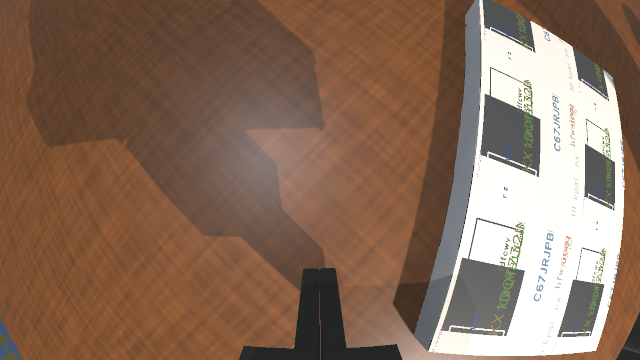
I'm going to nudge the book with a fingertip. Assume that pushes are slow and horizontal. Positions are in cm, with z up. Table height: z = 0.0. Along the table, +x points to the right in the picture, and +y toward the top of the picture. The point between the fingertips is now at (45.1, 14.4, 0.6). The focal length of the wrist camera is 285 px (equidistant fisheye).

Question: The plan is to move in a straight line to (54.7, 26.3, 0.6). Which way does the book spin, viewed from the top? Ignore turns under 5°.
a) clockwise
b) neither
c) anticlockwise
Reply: a
